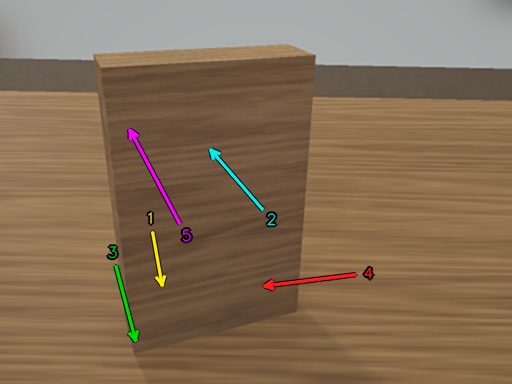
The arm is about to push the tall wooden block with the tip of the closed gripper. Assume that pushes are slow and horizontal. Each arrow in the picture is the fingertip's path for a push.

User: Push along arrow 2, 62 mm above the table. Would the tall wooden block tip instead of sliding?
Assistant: Yes.
